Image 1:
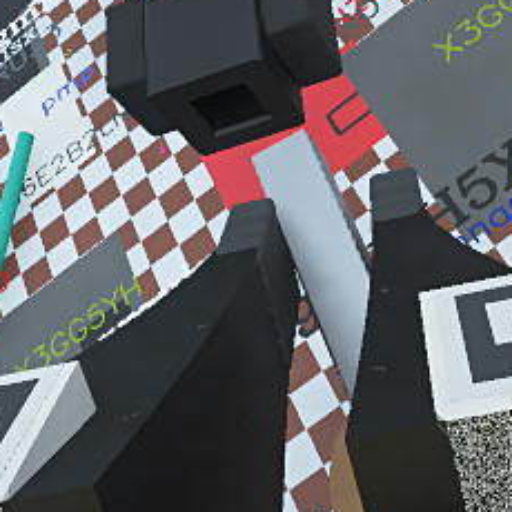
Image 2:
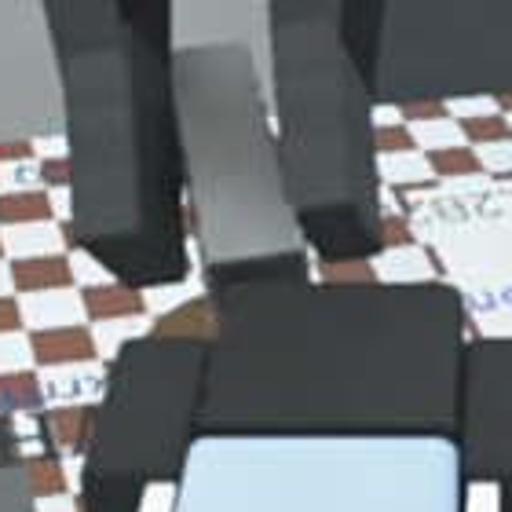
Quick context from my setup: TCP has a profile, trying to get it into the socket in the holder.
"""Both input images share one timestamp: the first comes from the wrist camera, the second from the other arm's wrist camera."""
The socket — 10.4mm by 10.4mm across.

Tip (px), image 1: [288, 158]
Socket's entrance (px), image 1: [229, 110]
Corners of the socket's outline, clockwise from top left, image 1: [188, 104], [244, 85], [269, 117], [215, 134]
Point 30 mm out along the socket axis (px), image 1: [243, 266]
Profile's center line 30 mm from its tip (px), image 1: [354, 310]
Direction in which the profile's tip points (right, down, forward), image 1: [-0.34, -0.77, 0.54]
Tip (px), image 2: [262, 299]
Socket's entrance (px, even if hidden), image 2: [350, 379]
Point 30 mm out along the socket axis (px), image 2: [371, 212]
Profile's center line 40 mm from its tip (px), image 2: [214, 108]
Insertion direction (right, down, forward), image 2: [0.00, 0.61, -0.79]
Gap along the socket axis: 1.3 cm
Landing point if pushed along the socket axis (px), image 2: [246, 378]
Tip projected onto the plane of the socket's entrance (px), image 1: [280, 93]
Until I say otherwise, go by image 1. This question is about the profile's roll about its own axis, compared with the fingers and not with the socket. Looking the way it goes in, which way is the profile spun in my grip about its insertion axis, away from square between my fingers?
Counterclockwise
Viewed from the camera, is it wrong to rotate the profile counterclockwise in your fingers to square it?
Yes
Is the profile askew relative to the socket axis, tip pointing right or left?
Left
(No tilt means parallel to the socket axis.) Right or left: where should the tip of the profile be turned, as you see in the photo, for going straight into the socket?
right
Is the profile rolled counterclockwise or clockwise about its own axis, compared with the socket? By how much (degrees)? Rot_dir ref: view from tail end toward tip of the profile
Clockwise, 1°
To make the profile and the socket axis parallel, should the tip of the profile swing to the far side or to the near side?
Near side
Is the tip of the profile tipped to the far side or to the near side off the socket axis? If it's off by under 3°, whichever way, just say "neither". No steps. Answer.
Far side
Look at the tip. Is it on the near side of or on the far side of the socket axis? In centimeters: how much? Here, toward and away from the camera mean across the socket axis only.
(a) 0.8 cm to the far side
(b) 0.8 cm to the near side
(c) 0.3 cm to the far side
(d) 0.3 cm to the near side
d
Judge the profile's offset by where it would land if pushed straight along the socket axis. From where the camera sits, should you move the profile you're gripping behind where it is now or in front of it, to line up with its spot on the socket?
Behind
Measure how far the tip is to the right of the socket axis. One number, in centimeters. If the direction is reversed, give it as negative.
0.9
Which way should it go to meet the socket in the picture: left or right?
Left
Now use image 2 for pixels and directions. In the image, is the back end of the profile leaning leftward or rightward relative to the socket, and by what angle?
Leftward, 14°
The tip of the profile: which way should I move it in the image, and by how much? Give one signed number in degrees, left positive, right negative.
14°
